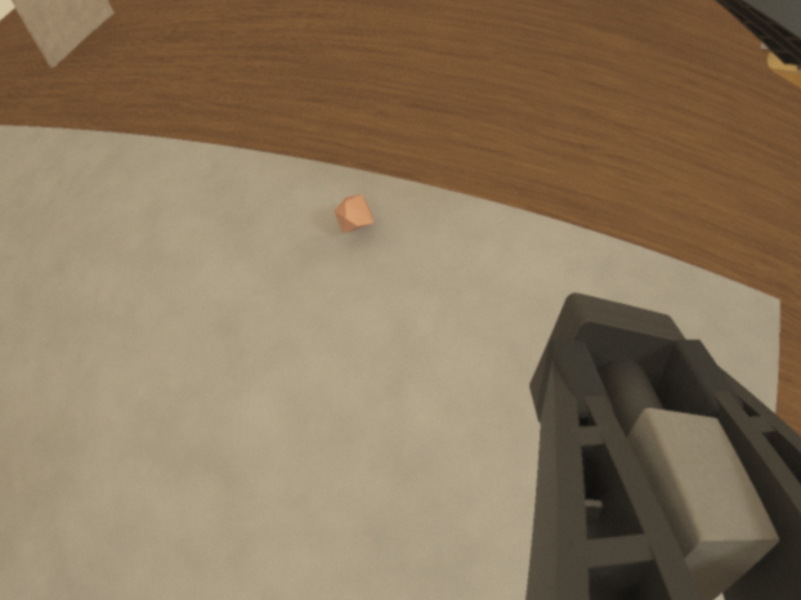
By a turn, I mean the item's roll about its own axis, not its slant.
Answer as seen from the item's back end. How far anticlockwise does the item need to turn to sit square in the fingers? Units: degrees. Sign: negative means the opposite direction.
+12
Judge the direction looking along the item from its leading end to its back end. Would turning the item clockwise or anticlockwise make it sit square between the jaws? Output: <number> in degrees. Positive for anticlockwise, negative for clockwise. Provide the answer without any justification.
-12
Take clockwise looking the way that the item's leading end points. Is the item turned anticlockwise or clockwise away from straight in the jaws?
Clockwise
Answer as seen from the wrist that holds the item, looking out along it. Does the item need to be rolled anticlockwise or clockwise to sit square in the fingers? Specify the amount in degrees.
Anticlockwise, 12 deg
